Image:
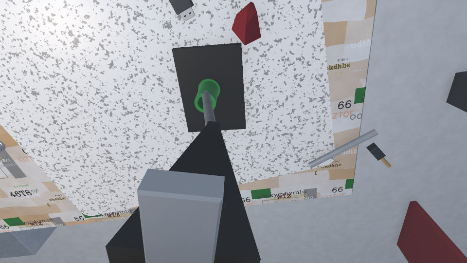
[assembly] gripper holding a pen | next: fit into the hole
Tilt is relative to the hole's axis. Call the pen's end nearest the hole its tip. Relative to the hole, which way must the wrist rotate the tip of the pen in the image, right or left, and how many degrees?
Right, 9 degrees

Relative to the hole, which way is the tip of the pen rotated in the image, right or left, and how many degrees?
Left, 9 degrees

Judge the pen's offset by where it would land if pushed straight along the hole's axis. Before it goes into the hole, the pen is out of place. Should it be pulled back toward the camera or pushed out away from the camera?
Pushed out

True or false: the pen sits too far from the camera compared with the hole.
False

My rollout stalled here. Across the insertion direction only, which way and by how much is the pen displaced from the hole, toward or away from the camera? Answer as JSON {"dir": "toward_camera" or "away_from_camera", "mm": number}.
{"dir": "toward_camera", "mm": 17.2}
